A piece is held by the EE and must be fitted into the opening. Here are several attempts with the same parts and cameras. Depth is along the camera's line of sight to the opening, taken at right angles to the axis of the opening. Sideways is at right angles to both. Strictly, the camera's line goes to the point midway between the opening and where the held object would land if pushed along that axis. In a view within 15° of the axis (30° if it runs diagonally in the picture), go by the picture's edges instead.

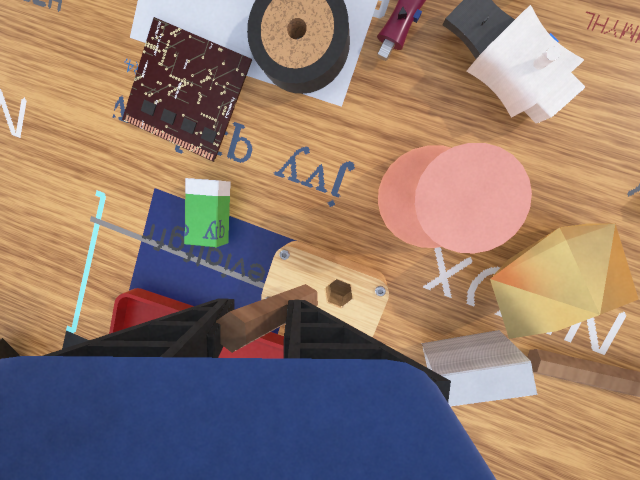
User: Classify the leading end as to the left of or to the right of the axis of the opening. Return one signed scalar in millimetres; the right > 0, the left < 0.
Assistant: -15.0

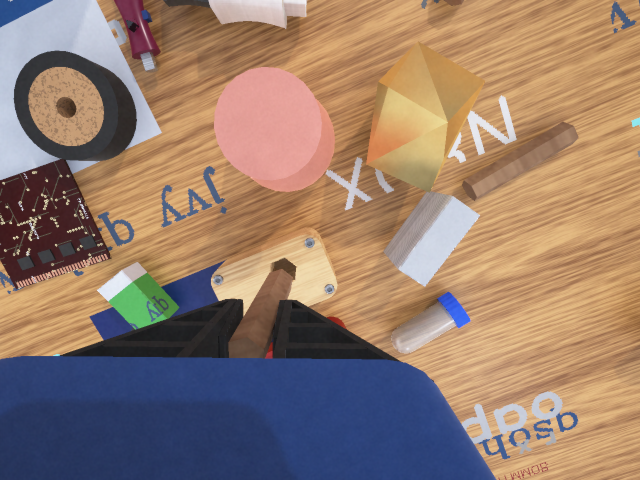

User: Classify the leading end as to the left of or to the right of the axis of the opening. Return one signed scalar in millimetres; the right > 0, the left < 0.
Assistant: -0.1

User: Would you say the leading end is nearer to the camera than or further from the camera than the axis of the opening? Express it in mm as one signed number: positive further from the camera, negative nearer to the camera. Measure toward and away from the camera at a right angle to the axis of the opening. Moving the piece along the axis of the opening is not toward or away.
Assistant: -0.1

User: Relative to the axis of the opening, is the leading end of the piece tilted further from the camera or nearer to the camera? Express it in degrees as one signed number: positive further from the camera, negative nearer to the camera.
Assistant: -6

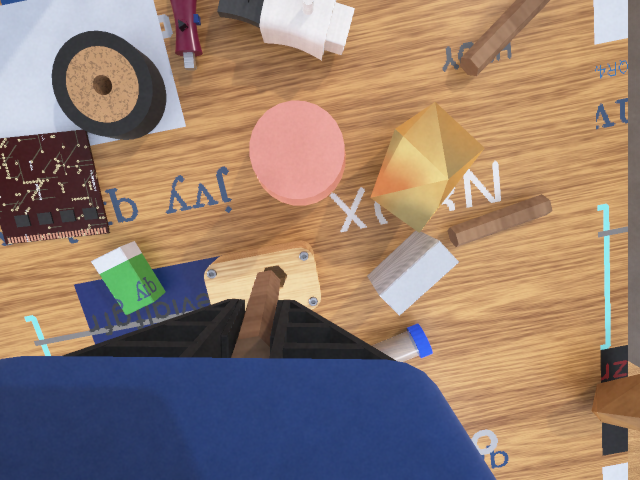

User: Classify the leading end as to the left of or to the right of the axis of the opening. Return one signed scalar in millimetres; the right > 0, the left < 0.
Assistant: -3.0

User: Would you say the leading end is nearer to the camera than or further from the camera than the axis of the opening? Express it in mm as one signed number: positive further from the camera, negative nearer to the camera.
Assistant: -5.6

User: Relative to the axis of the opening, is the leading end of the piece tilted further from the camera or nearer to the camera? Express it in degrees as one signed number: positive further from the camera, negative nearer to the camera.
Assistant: -4

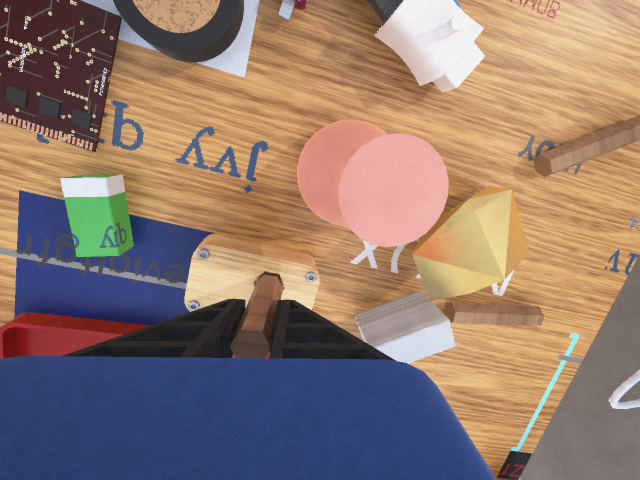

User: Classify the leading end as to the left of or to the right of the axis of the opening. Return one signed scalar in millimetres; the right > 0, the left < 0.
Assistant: 0.1

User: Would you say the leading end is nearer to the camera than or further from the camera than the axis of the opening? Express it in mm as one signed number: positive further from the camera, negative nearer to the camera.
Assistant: -0.8

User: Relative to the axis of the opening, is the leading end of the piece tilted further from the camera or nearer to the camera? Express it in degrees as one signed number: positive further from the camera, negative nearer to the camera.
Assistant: 4

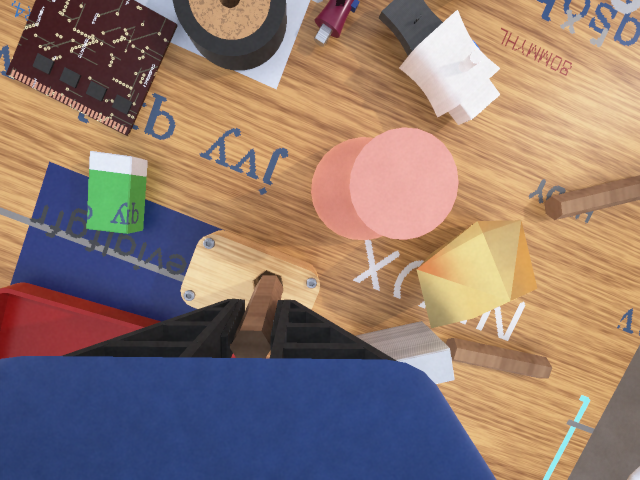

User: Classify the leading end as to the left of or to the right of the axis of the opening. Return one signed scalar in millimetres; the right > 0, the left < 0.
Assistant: 0.8

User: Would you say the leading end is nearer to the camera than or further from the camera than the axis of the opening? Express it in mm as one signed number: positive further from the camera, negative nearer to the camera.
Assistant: 0.1

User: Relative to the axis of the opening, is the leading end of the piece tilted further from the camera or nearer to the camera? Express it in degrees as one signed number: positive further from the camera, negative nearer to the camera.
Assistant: -4

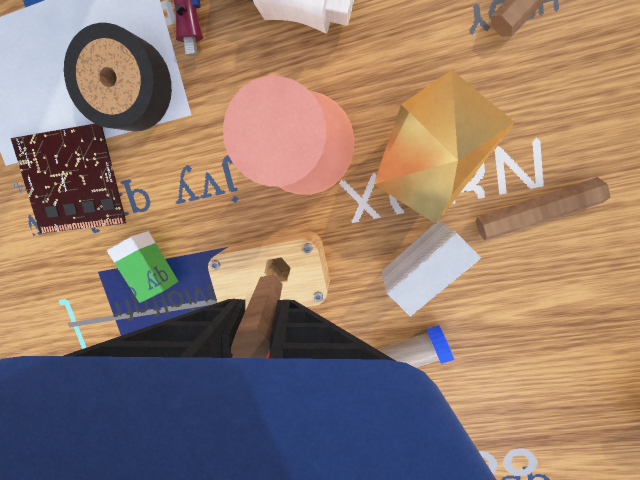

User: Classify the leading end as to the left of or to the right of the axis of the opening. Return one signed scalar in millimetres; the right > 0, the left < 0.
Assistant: 0.5

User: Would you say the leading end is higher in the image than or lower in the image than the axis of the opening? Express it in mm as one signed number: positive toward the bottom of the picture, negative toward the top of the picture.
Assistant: 2.4

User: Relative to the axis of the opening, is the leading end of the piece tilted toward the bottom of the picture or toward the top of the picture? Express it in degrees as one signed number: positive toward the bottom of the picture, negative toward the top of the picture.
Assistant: 2

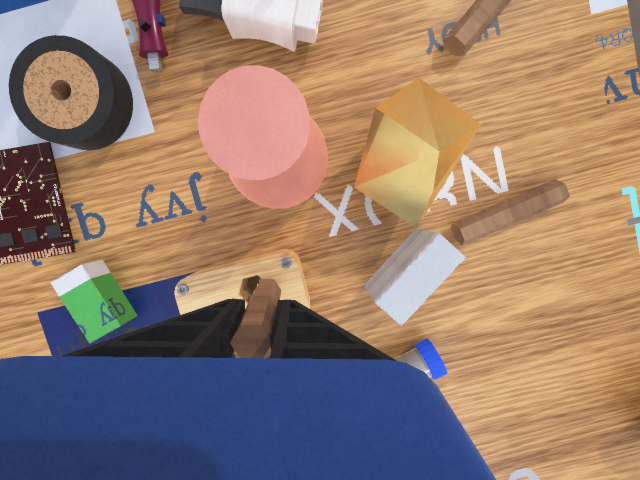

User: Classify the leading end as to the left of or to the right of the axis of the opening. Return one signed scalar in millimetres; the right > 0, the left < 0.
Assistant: 7.5

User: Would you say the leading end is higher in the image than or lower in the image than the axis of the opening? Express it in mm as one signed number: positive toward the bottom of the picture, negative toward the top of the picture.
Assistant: -0.4

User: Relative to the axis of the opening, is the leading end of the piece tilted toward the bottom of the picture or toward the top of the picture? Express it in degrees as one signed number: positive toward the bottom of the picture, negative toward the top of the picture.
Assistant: -3

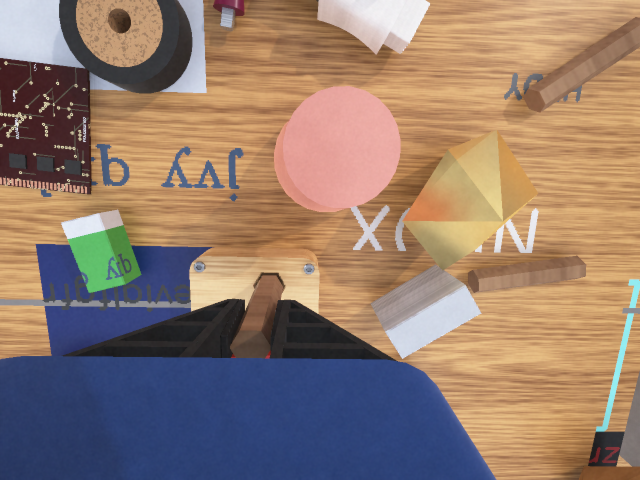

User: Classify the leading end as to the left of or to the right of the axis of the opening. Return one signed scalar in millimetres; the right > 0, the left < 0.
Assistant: 0.0

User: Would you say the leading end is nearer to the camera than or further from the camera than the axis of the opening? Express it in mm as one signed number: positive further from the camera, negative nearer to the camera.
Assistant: 0.0

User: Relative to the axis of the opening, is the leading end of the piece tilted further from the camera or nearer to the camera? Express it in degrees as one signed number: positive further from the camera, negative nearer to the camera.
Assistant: 0
